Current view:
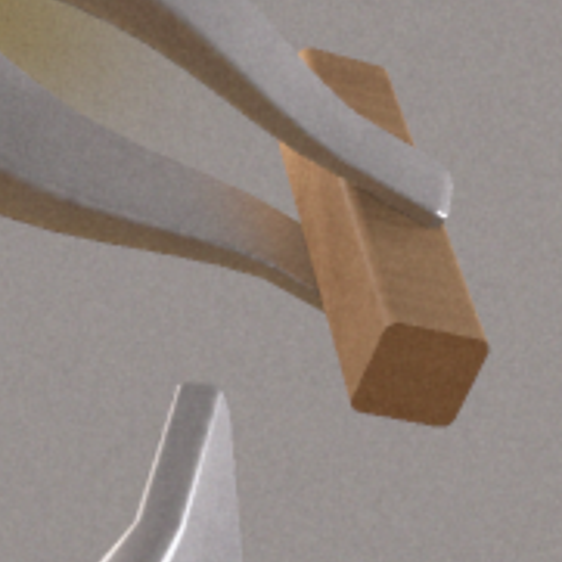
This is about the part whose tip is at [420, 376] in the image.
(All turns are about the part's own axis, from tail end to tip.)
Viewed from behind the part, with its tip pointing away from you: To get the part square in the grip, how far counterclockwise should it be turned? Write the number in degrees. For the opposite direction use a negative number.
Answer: 8.8
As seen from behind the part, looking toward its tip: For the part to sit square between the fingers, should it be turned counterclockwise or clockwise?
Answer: Counterclockwise
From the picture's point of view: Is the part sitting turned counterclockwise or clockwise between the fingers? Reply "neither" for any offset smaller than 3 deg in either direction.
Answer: Counterclockwise
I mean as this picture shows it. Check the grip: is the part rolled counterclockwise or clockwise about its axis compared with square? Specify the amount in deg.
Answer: Counterclockwise, 8.8 deg
